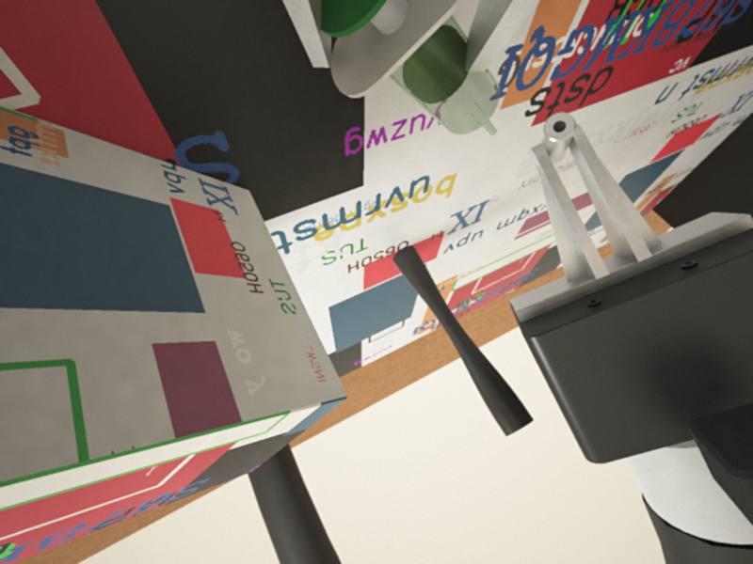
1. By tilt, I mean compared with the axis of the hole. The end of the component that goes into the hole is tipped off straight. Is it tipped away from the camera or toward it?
toward
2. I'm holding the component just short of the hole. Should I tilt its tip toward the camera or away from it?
Away from the camera.
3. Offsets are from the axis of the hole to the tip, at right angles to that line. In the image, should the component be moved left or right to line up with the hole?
Right
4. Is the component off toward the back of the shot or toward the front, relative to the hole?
Toward the front
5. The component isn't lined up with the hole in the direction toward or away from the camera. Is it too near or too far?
Too near
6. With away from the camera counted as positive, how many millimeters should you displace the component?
2.3 mm
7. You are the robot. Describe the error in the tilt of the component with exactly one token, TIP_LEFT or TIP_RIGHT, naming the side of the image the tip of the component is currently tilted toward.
TIP_RIGHT
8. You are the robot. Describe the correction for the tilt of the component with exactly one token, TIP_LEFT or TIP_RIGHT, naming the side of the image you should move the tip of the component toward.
TIP_LEFT
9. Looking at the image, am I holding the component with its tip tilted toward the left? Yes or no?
No
